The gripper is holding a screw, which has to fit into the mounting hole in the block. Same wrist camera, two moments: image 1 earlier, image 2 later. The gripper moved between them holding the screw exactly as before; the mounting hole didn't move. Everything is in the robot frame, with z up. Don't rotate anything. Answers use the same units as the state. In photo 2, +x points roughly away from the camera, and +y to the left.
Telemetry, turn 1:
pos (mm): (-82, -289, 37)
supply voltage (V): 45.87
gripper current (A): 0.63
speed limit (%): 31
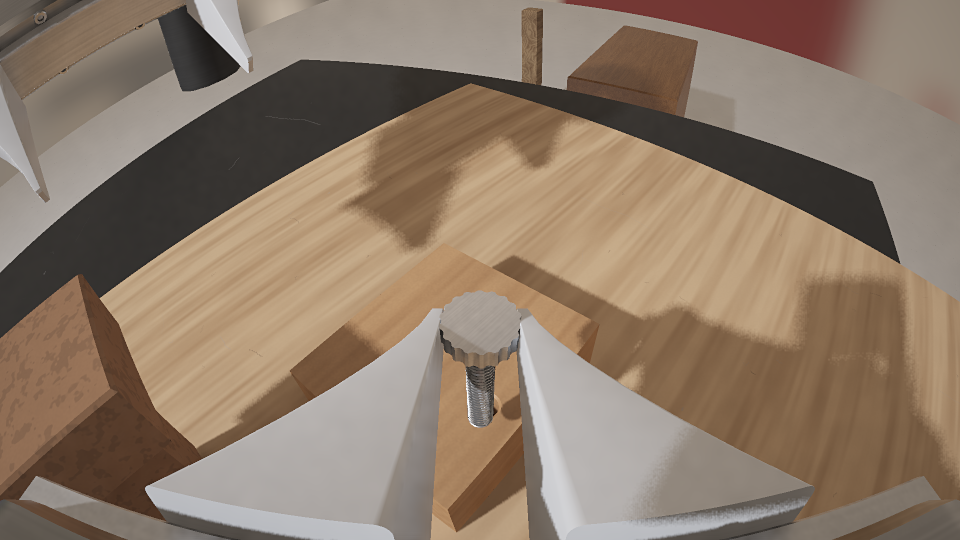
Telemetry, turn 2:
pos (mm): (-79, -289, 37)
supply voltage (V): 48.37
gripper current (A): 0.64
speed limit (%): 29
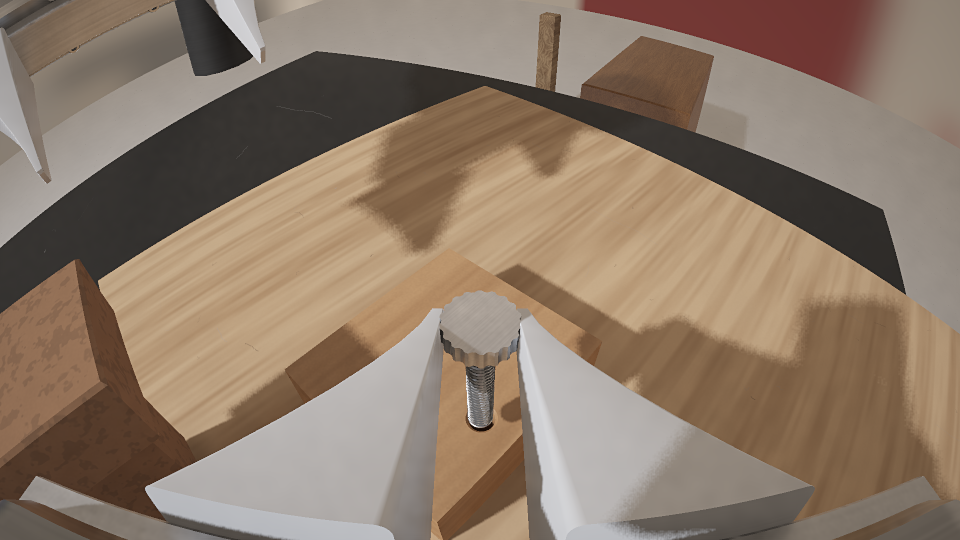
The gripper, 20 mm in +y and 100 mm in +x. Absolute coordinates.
(21, -269, 37)

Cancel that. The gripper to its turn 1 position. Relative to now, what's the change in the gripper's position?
(-3, 0, 0)

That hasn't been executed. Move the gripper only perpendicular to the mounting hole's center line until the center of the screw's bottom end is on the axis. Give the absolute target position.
(-76, -289, 37)
